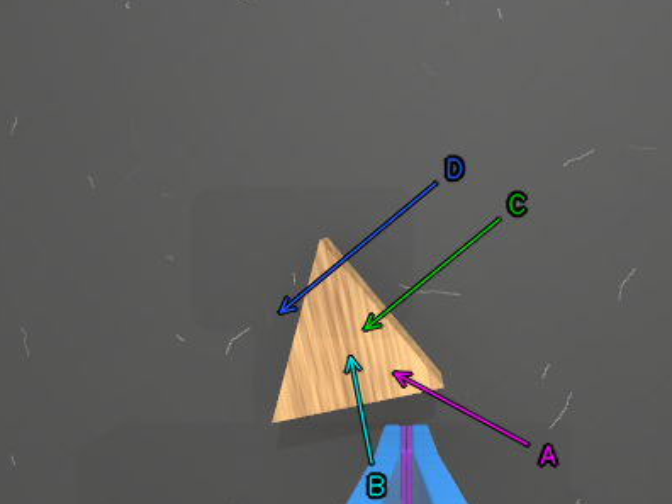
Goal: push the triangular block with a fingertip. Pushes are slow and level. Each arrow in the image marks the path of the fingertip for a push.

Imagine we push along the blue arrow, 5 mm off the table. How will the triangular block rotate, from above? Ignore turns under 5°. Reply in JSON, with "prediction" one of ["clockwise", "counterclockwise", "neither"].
{"prediction": "counterclockwise"}
